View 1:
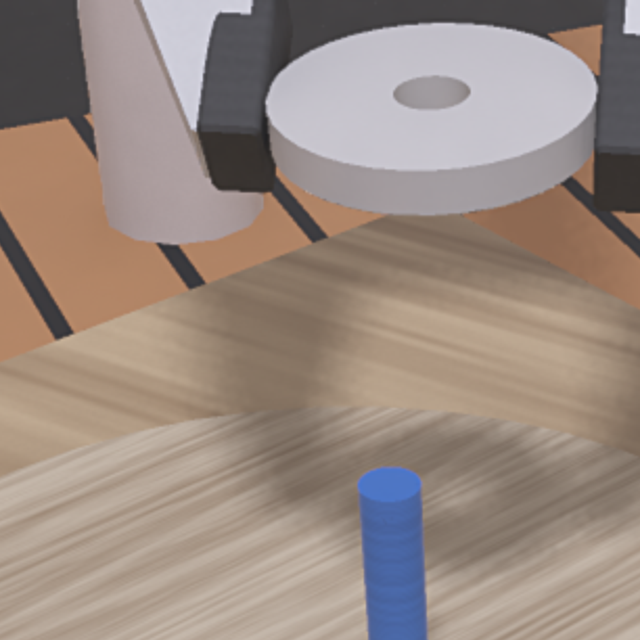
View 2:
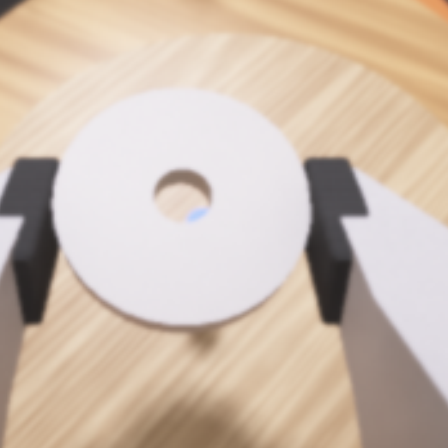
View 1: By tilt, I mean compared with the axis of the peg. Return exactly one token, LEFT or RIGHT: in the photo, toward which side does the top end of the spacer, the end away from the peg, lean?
LEFT
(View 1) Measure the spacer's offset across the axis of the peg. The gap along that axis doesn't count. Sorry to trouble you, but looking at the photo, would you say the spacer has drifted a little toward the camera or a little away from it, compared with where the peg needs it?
away
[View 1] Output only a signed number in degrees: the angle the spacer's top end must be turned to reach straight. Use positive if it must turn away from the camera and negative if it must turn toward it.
2
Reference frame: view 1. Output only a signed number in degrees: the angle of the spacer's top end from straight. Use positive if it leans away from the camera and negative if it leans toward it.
-2
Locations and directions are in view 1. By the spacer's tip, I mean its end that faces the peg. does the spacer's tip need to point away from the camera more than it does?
no
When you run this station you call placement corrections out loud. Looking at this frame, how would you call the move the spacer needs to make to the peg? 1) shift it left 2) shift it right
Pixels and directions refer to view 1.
1
